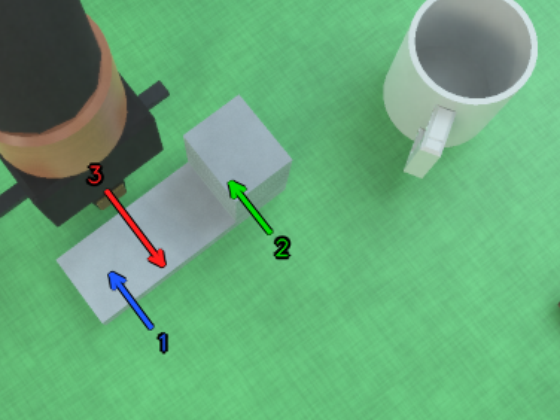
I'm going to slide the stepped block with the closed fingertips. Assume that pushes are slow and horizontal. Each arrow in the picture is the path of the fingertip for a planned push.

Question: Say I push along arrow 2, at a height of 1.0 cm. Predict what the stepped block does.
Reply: It slides, and turns counterclockwise by about 15° (seen from above).
